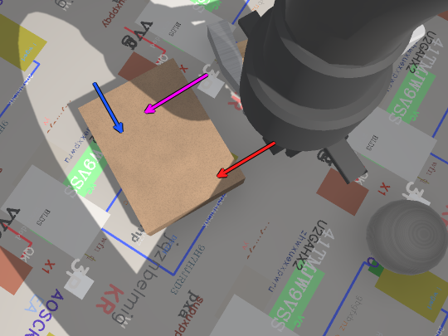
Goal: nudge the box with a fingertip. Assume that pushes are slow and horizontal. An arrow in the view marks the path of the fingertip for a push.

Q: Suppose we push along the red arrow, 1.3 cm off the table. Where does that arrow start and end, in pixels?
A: From [274, 143] to [218, 175]

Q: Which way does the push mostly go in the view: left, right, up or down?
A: left

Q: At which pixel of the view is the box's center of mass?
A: [161, 146]

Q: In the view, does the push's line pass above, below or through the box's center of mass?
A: Below it

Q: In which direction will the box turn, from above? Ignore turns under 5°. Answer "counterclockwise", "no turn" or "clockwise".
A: clockwise
